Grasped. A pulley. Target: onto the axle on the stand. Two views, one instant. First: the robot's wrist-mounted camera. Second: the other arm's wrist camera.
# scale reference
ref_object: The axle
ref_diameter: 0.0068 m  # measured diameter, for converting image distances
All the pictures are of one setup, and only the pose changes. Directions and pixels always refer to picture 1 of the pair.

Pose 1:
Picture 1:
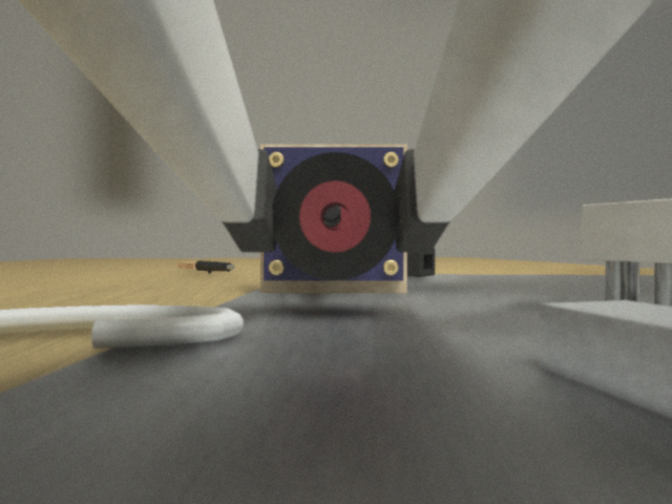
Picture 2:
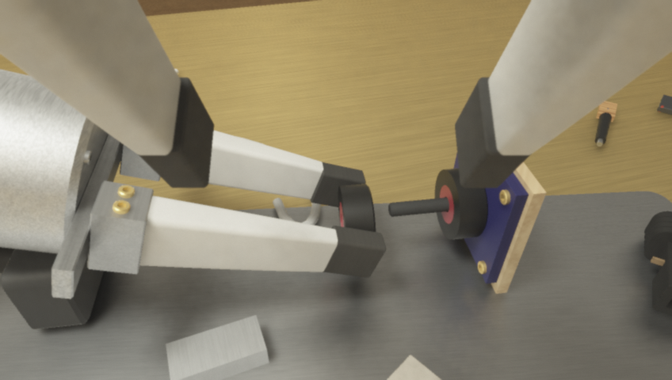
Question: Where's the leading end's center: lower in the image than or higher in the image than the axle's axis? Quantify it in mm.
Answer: 3 mm lower
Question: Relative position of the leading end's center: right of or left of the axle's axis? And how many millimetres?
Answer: 2 mm right
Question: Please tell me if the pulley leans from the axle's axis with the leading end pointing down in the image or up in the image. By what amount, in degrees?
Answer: 1° up
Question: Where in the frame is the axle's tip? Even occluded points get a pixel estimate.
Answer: (330, 211)
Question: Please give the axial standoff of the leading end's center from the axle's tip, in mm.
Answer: 10

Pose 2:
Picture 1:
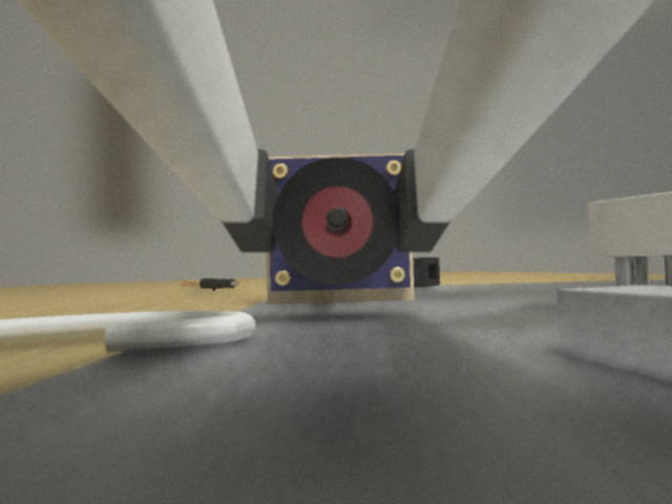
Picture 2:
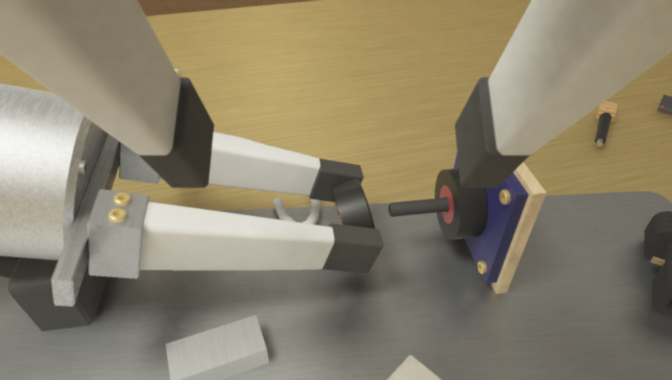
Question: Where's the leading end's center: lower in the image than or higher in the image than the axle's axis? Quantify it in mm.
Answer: 2 mm lower
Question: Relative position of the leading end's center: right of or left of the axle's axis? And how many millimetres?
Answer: 1 mm left
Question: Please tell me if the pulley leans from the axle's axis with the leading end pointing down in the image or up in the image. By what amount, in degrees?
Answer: 11° up
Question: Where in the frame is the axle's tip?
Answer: (337, 216)
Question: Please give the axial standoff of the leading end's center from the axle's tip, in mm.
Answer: 10

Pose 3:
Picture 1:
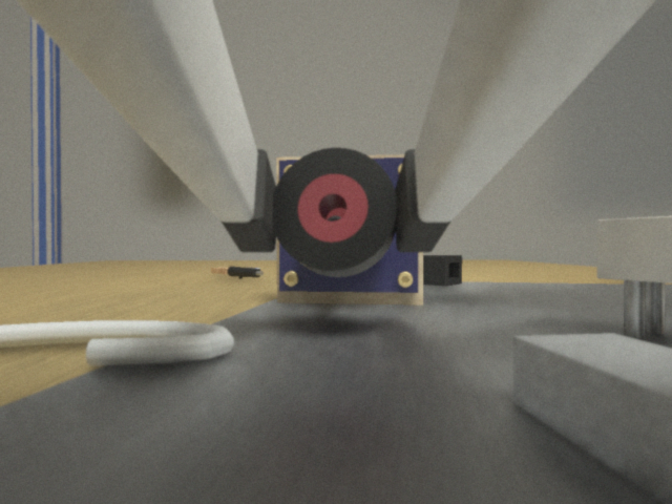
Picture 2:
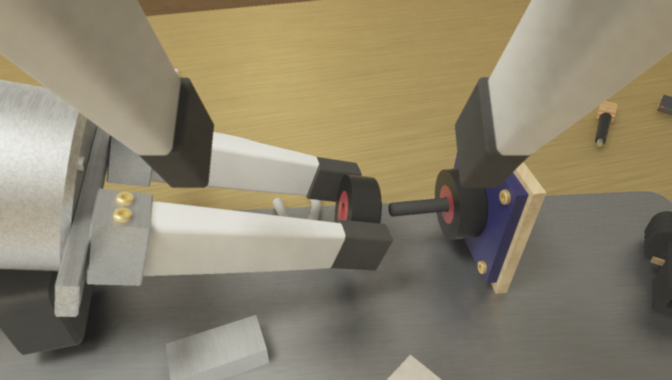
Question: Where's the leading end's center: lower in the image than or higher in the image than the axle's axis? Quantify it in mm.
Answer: 1 mm higher
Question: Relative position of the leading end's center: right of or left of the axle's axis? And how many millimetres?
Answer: 2 mm right
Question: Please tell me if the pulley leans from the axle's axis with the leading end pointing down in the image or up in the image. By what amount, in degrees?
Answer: 12° down
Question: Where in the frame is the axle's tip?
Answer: (335, 226)
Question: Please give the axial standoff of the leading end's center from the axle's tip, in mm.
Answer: 10

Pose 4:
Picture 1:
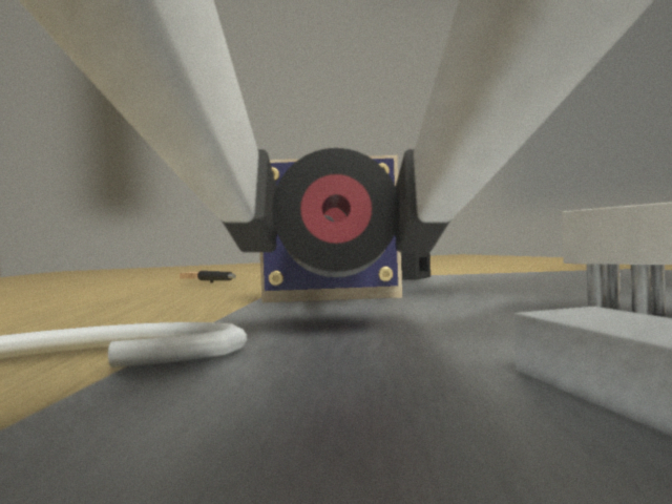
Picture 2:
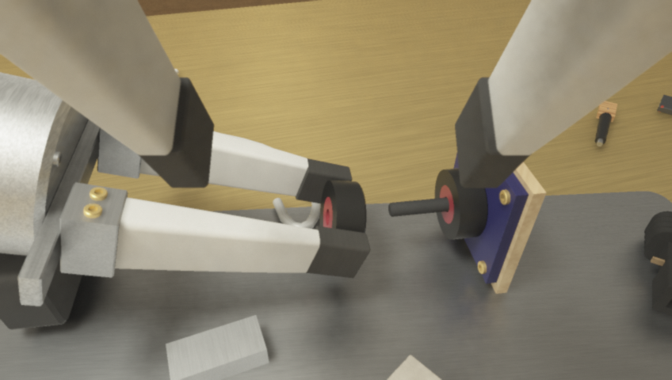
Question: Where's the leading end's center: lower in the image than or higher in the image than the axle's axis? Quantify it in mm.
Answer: 1 mm higher
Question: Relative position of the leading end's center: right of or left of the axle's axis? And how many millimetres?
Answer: 4 mm right
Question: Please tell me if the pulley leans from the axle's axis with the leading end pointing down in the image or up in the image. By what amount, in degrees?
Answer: 10° down
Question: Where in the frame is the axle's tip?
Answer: (325, 225)
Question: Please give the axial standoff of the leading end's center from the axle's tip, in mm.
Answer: 17
